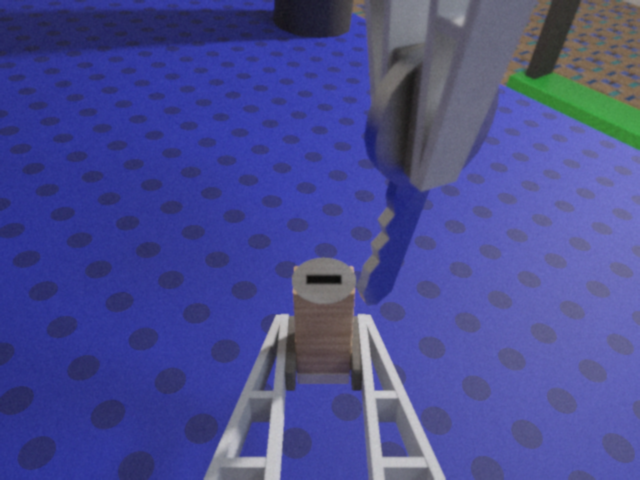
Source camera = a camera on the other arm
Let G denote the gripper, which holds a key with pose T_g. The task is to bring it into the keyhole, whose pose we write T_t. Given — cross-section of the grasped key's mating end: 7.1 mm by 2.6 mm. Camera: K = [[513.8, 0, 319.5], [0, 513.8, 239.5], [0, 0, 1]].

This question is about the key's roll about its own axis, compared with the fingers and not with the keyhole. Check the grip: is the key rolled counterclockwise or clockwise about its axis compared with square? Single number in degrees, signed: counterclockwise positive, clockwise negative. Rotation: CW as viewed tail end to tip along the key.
0
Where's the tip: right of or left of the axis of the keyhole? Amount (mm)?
right, 9.1 mm
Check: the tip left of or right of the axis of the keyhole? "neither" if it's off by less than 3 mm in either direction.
right
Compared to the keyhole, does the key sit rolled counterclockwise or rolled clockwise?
counterclockwise
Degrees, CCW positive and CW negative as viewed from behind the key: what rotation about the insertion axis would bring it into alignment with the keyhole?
-25°
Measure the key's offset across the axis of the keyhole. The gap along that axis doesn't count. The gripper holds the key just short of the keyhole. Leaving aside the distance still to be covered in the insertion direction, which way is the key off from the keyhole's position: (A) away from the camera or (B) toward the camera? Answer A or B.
B
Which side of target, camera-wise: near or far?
Near.
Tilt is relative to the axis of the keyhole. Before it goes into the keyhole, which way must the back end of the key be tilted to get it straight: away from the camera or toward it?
The back end must be tilted 10° toward the camera.
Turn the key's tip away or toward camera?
away
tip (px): [368, 301]
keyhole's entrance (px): [323, 279]
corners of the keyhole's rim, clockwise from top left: [306, 274], [341, 274], [342, 284], [305, 284]
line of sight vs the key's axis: 54°
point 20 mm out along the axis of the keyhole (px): [324, 200]
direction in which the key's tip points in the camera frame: [-0.22, 0.83, 0.51]
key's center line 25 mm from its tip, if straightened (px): [378, 196]
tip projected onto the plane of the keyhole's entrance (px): [368, 302]
